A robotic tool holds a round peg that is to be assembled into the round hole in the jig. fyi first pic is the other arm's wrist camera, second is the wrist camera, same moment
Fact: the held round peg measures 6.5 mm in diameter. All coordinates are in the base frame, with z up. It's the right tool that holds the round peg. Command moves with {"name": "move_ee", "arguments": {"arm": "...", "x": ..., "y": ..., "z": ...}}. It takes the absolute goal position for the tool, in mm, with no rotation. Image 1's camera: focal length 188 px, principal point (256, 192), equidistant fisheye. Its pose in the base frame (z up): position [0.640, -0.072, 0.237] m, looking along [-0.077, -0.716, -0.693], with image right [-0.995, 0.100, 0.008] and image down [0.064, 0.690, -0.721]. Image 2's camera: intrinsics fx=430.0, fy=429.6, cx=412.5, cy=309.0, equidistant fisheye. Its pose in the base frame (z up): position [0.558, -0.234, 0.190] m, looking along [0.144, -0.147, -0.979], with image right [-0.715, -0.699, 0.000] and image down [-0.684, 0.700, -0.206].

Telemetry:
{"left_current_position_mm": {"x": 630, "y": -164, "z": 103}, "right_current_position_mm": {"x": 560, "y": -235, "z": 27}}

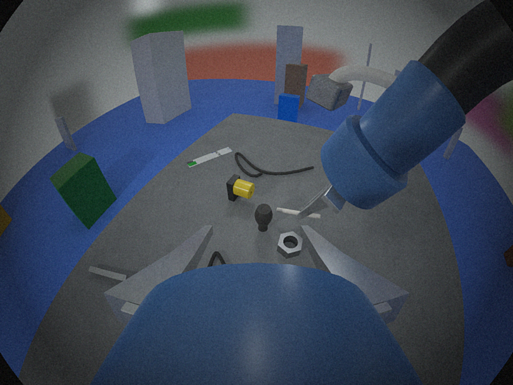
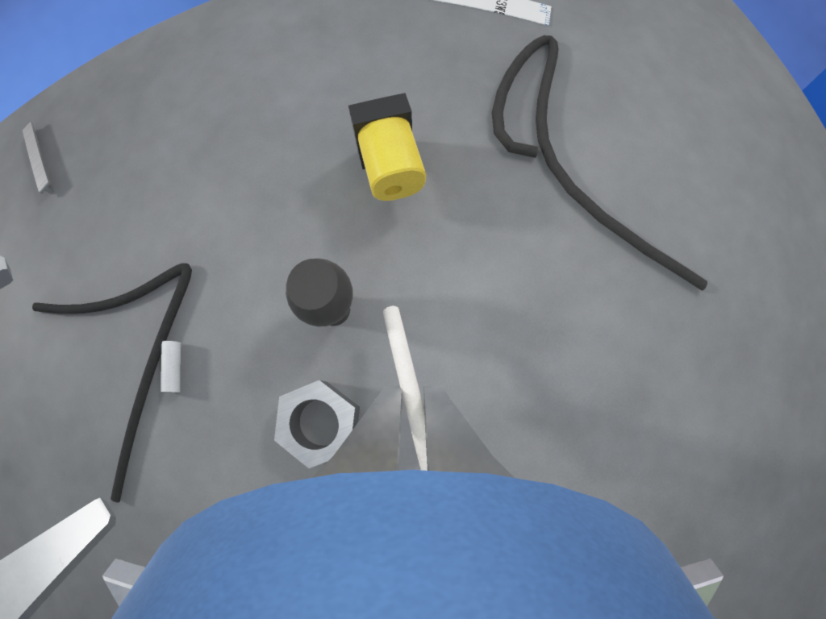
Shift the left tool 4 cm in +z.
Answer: {"name": "move_ee", "arguments": {"arm": "left", "x": 630, "y": -164, "z": 143}}
